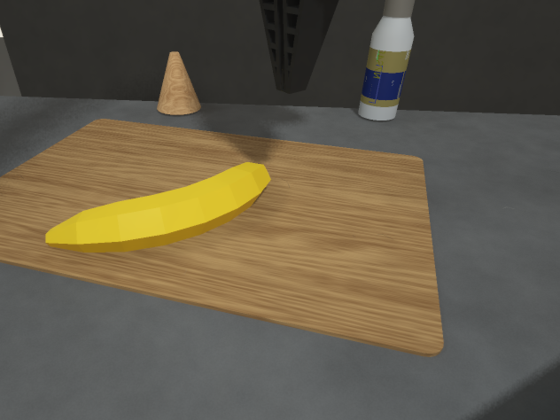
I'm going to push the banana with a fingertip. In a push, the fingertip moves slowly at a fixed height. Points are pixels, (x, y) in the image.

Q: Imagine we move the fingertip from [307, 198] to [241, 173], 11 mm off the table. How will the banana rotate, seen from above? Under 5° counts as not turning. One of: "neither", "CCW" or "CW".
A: CCW

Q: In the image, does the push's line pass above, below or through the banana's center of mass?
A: Above it

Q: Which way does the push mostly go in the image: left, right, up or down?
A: left
